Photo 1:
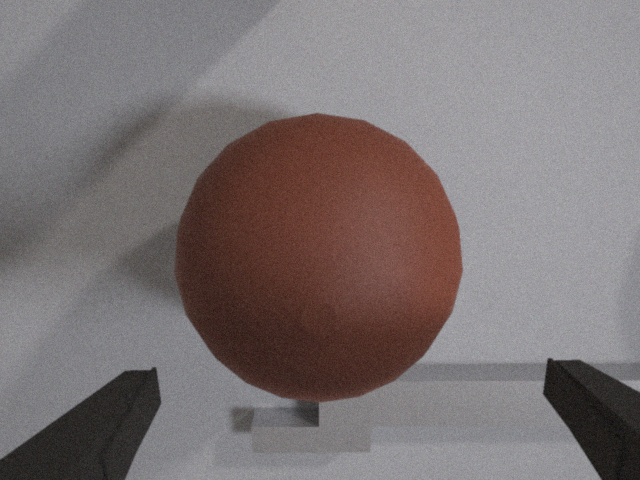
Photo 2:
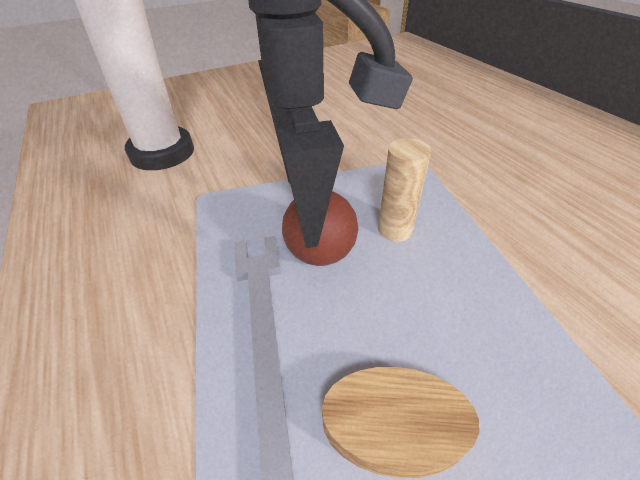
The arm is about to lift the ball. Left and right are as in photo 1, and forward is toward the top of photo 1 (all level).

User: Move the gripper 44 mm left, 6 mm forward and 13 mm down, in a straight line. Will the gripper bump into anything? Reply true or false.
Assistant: true
